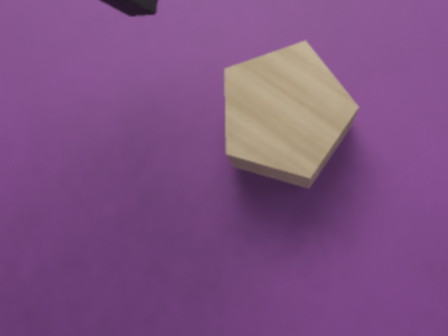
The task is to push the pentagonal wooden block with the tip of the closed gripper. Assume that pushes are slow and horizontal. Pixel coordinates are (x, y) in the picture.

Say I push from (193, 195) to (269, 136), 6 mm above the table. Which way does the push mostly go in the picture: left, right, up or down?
right

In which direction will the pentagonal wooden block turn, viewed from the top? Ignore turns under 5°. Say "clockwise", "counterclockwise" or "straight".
straight
